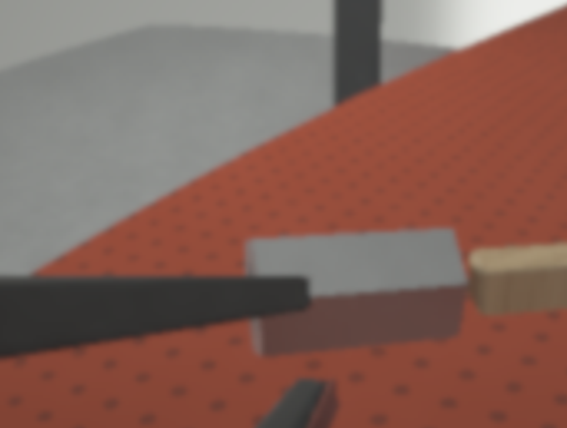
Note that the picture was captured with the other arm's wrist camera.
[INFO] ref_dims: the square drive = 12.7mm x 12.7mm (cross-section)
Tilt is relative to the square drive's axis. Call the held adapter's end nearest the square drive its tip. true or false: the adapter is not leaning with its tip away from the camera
false
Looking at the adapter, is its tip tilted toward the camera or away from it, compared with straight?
away
